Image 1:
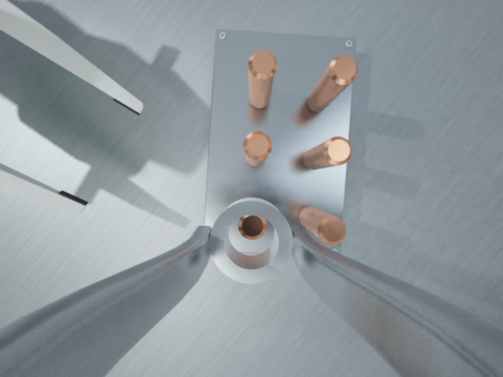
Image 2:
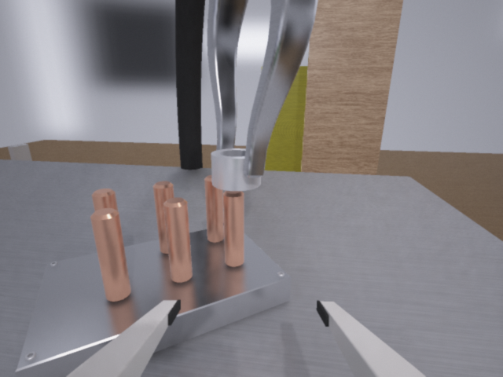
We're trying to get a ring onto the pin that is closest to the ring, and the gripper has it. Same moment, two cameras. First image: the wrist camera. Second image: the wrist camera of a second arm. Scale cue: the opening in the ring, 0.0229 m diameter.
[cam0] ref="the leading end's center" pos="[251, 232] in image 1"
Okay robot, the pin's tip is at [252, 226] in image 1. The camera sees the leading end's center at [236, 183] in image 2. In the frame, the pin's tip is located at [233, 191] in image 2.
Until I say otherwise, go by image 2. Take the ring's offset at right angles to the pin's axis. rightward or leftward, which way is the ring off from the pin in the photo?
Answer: rightward

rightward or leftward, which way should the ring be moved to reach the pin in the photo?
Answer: leftward

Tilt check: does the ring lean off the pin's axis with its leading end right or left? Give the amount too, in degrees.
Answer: 0°

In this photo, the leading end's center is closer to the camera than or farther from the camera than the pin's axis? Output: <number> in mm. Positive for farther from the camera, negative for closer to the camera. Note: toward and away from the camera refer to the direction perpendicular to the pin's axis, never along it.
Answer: +0.7
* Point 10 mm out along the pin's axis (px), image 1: [252, 229]
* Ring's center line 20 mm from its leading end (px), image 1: [251, 241]
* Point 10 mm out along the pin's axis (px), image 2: [233, 177]
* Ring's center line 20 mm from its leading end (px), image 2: [236, 156]
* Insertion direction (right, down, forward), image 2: [-0.01, 0.95, 0.32]
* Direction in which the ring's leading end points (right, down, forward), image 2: [-0.01, 0.95, 0.32]
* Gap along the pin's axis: 5.6 mm
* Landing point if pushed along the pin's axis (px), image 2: [236, 190]
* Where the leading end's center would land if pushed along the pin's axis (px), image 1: [251, 230]
